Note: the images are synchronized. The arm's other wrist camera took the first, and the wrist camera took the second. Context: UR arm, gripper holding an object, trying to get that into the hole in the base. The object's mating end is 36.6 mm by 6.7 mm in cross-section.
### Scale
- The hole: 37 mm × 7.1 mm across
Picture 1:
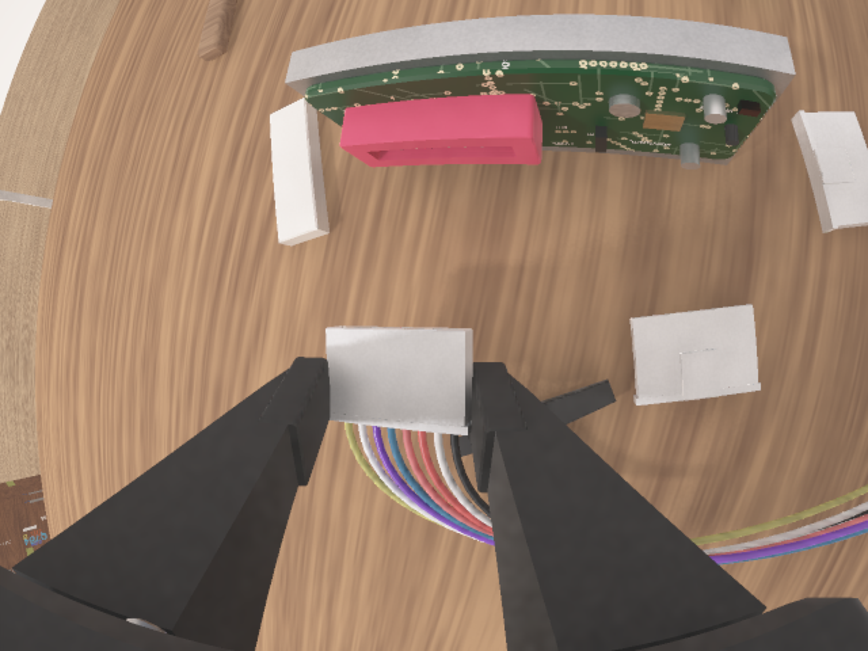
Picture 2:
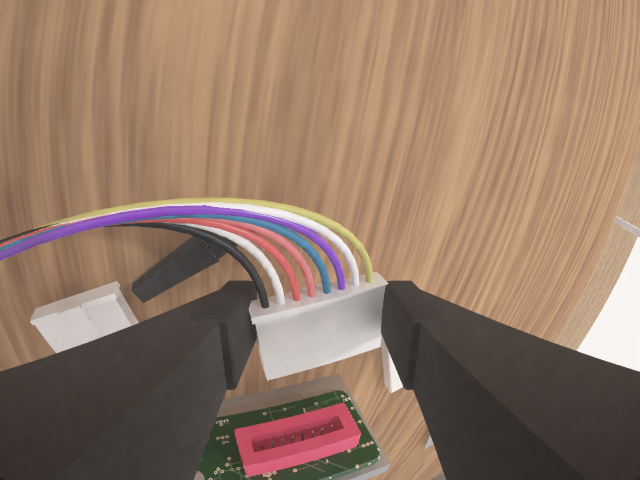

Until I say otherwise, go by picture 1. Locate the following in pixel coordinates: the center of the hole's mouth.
(439, 152)

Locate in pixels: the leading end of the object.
(396, 327)

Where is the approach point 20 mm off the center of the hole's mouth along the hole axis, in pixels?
(432, 231)

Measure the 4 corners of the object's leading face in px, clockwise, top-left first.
(325, 327), (339, 325), (472, 328), (464, 330)

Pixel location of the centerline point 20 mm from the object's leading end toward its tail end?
(397, 407)

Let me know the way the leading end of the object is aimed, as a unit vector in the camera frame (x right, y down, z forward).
[-0.01, -1.00, -0.07]

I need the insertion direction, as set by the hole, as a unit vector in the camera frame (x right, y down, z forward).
[0.09, -1.00, -0.04]

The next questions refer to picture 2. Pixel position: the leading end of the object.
(322, 357)

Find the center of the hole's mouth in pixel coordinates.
(297, 433)

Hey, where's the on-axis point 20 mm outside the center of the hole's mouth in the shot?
(298, 407)

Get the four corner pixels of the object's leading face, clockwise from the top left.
(262, 365), (370, 335), (380, 347), (267, 381)

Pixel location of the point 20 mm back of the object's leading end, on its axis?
(320, 306)

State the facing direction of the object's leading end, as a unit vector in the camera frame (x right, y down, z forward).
[0.04, 0.90, 0.43]

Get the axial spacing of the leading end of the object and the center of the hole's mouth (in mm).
44 mm

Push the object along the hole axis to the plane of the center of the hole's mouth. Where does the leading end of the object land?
(314, 427)

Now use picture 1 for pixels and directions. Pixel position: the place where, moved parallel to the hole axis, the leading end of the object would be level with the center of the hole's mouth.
(413, 155)

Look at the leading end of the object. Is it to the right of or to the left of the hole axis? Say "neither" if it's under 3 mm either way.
Left

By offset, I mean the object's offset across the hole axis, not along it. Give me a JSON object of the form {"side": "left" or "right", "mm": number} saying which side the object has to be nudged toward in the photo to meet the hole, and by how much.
{"side": "right", "mm": 6}

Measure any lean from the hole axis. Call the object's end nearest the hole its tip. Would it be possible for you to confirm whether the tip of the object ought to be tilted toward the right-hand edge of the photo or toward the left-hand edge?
It ought to be tilted toward the right-hand edge.

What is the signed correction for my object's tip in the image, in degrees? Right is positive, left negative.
6°

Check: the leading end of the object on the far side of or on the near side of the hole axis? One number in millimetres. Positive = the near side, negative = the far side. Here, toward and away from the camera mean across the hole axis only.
-4

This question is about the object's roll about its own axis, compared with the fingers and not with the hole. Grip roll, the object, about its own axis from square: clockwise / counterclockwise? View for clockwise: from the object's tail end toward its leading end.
Counterclockwise

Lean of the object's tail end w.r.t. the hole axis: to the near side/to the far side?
Far side

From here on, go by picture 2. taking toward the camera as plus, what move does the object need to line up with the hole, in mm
+4 mm

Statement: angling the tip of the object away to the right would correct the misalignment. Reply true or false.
false
